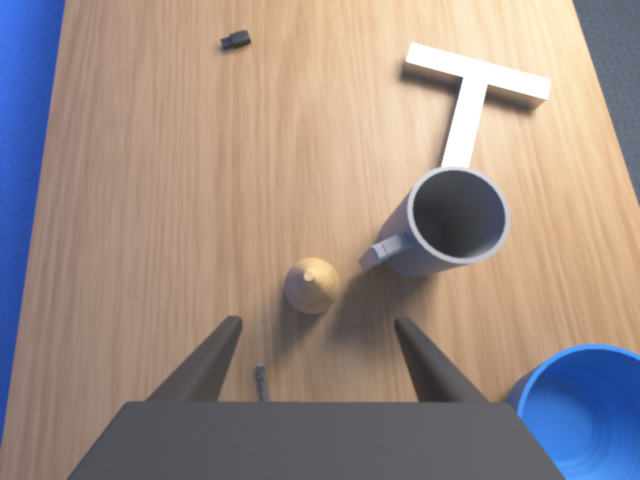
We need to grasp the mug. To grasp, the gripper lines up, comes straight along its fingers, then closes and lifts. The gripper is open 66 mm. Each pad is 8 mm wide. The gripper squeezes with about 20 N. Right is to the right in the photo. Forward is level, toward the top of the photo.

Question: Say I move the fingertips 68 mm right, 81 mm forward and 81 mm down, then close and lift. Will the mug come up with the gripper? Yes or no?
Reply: Yes

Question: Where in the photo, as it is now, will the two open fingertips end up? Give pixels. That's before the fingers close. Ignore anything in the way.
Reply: (363, 206) and (449, 207)

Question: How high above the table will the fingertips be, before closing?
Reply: 80 mm

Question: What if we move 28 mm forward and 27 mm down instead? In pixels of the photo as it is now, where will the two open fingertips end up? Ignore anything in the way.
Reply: (258, 266) and (379, 267)

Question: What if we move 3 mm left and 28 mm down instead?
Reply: (250, 319) and (375, 320)

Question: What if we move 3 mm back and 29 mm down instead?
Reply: (256, 324) and (380, 325)

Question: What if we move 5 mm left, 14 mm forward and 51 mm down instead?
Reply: (256, 294) and (363, 294)
